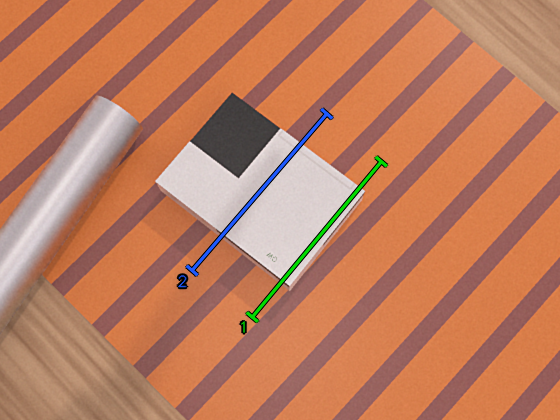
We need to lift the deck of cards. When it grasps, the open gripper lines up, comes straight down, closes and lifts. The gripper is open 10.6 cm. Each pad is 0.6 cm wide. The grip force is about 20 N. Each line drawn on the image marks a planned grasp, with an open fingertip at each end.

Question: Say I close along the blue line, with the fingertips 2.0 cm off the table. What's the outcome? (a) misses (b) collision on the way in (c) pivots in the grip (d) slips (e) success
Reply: a
